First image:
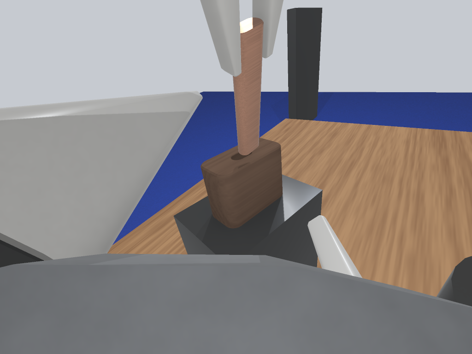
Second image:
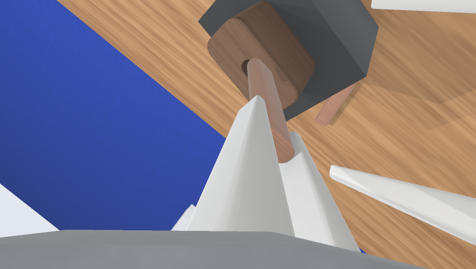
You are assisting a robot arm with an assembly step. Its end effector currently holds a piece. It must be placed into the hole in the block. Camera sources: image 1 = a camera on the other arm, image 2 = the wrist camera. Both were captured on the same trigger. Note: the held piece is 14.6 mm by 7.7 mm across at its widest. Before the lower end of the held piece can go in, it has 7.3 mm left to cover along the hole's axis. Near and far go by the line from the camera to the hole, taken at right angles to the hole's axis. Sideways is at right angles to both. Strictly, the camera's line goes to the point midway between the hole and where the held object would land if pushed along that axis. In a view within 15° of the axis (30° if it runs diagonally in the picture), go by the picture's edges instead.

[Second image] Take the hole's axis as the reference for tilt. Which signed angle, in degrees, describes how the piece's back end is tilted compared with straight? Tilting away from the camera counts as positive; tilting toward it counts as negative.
-20°

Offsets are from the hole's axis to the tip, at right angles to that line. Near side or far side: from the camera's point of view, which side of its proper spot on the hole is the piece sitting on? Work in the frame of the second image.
Near side

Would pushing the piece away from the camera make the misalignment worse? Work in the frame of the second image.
No

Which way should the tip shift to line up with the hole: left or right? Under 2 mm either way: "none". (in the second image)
none

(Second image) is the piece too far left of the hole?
no

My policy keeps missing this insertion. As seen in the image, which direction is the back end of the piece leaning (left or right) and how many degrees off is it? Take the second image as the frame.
Right, 16 degrees

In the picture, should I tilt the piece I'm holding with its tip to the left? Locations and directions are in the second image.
No

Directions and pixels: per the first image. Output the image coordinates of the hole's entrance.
(241, 154)

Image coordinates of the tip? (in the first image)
(248, 147)

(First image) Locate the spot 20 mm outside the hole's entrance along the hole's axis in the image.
(237, 125)

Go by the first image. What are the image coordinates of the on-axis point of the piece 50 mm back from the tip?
(247, 70)

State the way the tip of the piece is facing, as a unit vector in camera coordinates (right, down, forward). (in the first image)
[0.05, 0.55, 0.84]

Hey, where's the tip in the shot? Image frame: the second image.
(259, 70)

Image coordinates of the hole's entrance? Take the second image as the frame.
(253, 73)

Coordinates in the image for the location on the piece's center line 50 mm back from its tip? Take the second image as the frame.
(268, 118)

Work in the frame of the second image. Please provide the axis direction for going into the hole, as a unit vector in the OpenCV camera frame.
[0.42, -0.55, 0.73]

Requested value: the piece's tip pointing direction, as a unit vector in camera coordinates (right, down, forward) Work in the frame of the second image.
[0.00, -0.52, 0.85]

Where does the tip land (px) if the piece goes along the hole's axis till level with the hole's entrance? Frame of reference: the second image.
(264, 64)

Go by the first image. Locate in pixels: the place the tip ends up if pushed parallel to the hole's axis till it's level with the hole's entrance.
(249, 158)
